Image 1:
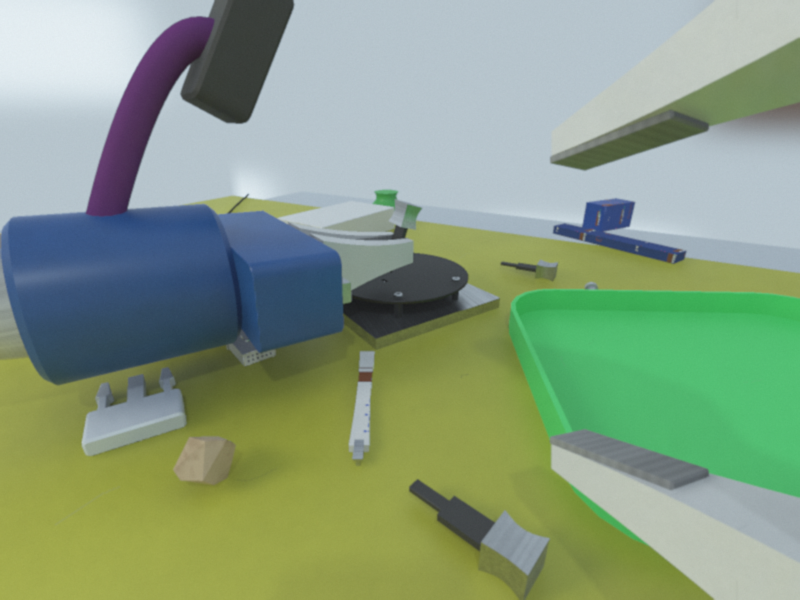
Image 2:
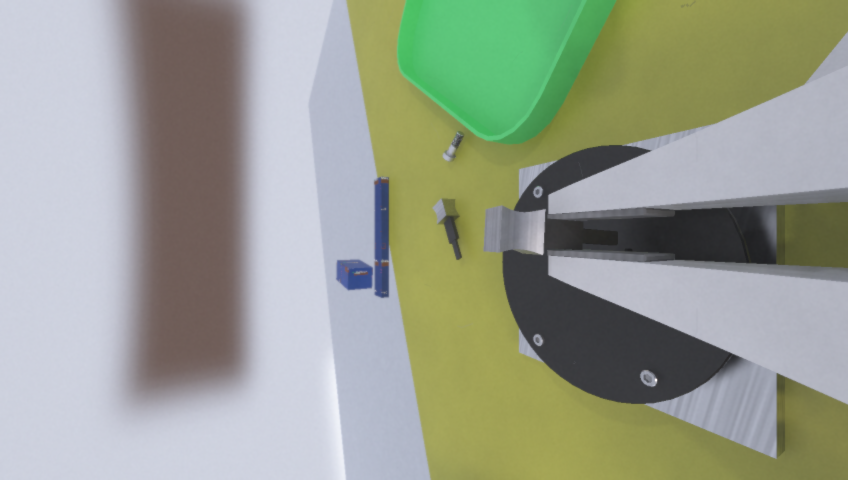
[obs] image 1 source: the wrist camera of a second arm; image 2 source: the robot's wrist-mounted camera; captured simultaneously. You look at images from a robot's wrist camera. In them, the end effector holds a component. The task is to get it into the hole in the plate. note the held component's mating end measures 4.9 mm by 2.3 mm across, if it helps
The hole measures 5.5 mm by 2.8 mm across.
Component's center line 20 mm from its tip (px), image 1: (397, 242)
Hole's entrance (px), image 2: (628, 256)
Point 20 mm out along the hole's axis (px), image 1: (384, 252)
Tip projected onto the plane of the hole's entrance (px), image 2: (630, 238)
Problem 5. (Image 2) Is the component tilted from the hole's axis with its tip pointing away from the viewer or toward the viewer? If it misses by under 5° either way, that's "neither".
Toward
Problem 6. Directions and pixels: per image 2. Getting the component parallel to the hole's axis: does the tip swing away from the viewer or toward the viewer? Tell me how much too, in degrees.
17° away
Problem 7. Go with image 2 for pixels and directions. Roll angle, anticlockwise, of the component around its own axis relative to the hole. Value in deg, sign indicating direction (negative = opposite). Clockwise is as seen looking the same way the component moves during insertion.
0
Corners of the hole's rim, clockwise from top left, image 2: (624, 248), (632, 248), (632, 264), (624, 263)
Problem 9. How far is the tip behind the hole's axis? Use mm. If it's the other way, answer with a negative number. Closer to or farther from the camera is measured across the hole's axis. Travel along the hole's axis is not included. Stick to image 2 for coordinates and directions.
-0.9
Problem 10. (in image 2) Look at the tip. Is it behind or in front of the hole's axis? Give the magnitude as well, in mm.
0.9 mm in front
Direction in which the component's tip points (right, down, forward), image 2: [0.98, 0.06, 0.21]
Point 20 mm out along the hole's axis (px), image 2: (594, 258)
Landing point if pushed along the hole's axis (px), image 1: (389, 283)
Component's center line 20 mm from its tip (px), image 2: (563, 234)
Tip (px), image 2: (615, 238)
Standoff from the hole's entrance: 8.8 mm
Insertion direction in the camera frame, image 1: [0.00, 0.91, 0.41]
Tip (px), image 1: (388, 271)
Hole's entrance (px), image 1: (384, 280)
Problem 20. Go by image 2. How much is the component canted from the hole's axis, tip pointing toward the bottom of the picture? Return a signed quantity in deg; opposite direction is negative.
5
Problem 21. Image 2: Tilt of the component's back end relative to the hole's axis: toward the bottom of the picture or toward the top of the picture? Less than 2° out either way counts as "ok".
Up
